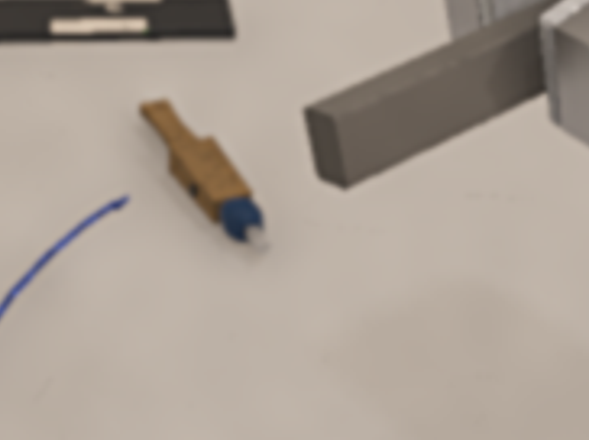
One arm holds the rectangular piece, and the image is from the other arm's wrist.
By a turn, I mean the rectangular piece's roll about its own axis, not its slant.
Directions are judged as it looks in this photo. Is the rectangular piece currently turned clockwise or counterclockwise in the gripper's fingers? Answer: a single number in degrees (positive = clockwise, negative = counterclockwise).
-13.9
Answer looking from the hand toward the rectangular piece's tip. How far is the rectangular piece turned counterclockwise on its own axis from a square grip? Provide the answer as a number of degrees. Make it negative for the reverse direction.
-13.9
